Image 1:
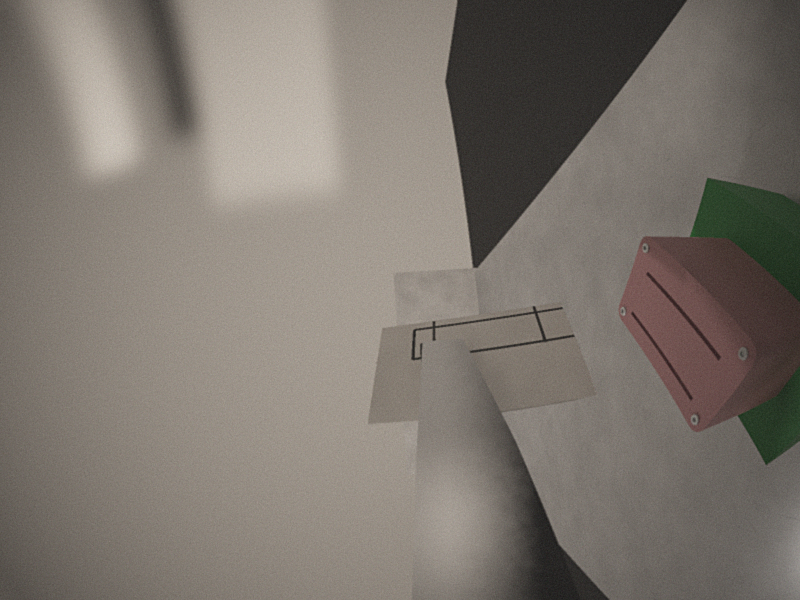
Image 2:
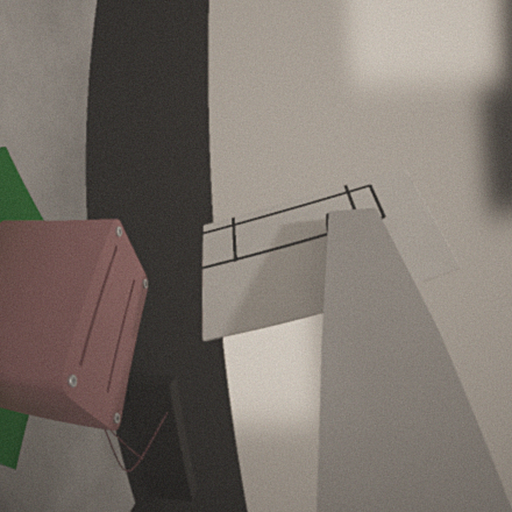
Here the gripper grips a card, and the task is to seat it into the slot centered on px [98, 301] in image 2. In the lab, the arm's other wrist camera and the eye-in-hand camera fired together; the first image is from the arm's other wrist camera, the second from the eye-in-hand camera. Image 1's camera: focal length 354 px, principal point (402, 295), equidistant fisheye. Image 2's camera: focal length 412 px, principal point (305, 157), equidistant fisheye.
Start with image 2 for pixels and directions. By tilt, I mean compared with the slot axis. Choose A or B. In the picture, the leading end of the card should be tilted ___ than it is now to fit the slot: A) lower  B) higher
B

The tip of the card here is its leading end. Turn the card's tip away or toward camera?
toward

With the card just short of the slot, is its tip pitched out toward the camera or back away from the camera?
Back away from the camera

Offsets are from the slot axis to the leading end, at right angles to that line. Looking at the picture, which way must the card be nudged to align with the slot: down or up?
Down

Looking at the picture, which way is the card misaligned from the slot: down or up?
Up

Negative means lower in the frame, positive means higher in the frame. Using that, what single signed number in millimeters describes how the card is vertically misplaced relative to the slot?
+9.3 mm

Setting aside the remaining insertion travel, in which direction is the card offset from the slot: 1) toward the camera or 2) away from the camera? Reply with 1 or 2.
2
